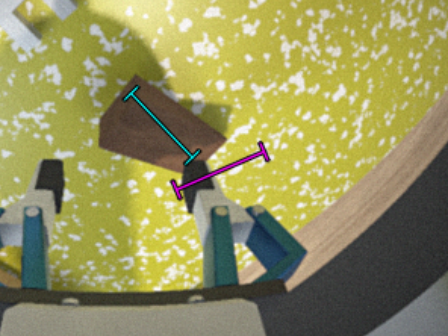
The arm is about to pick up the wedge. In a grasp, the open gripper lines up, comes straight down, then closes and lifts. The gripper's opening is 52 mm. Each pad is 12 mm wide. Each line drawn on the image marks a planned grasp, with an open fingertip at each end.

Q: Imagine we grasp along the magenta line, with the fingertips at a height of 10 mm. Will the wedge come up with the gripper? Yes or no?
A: No
